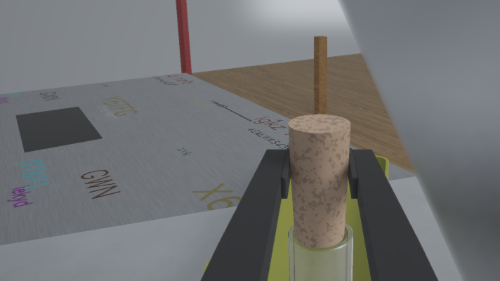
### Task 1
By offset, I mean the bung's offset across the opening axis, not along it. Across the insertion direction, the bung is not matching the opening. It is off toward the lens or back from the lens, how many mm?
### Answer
Toward the lens, 6 mm.
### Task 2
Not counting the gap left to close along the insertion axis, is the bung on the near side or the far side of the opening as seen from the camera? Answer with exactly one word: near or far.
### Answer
near
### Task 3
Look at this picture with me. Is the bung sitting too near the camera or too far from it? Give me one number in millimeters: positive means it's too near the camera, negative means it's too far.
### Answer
+6 mm
